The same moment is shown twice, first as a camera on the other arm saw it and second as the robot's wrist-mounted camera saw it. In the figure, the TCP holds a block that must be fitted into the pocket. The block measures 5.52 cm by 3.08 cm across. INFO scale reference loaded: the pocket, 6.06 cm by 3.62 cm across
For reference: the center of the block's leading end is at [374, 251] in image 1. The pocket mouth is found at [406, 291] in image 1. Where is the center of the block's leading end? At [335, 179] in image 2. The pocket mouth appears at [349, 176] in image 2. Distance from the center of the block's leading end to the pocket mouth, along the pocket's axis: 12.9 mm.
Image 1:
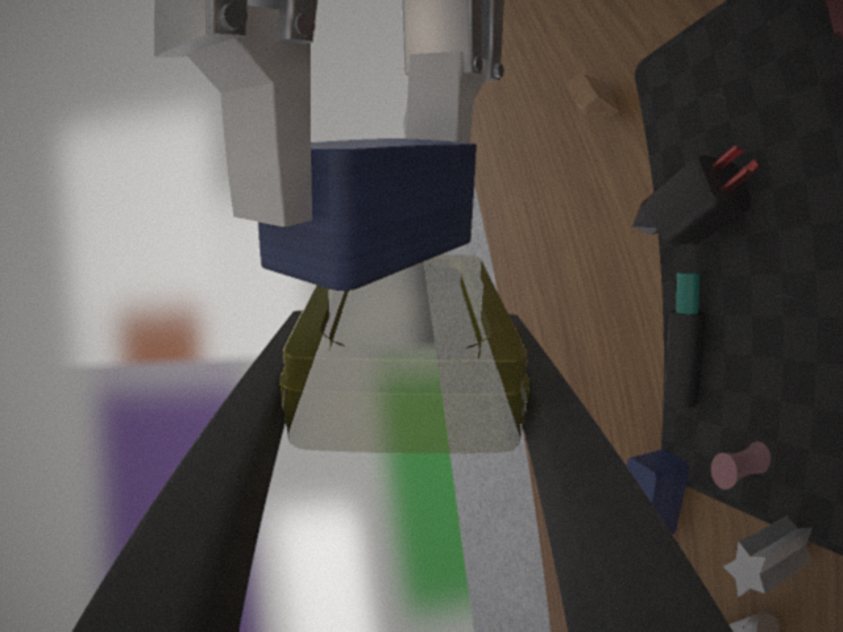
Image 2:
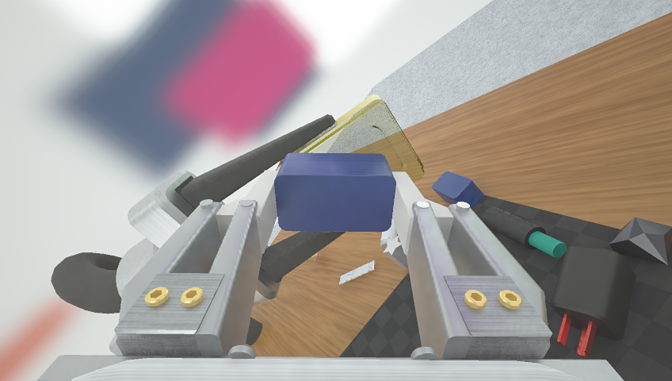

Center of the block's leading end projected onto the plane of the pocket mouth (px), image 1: [374, 297]
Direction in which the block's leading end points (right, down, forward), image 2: [0.00, -0.46, 0.89]
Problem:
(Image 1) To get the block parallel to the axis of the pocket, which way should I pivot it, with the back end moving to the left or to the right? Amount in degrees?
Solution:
0°
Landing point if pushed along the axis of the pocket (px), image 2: [335, 169]
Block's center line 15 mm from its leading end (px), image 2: [335, 191]
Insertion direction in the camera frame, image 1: [-0.03, 0.91, 0.40]
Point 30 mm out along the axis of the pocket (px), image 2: [351, 201]
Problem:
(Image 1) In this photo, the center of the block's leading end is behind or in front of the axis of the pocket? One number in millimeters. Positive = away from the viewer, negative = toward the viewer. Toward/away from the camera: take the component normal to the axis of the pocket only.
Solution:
-4
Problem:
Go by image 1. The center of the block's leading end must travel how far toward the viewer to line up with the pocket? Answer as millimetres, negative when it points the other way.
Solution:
-4
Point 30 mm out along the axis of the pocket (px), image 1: [408, 184]
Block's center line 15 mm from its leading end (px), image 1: [374, 194]
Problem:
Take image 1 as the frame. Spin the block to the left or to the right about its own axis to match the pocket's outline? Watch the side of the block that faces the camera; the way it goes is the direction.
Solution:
Right
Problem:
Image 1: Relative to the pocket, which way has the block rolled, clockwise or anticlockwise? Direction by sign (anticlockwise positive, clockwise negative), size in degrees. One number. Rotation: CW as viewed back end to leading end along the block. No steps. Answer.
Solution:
-36
